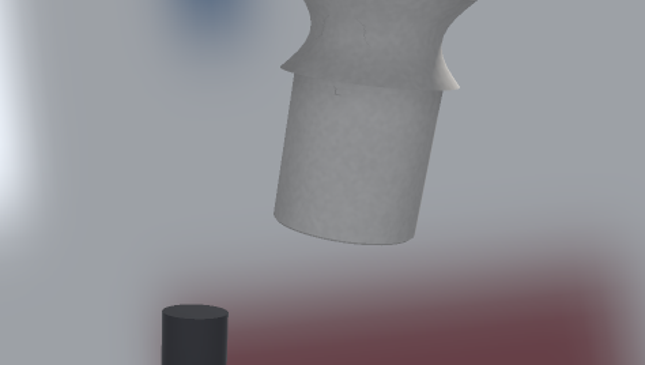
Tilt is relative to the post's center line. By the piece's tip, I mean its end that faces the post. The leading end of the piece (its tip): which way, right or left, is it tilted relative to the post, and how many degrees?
Left, 6°
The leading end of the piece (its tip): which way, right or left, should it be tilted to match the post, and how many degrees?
Right, 6°
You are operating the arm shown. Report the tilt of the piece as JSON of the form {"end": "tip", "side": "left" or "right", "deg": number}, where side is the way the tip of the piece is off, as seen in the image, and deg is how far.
{"end": "tip", "side": "left", "deg": 6}
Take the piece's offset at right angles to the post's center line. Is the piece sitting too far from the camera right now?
No
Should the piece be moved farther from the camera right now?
Yes
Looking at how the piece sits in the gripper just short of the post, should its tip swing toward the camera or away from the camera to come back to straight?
Its tip should swing 7° toward the camera.
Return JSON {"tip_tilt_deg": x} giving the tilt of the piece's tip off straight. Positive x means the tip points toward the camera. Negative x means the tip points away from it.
{"tip_tilt_deg": -7}
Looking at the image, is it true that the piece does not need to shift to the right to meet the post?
Yes
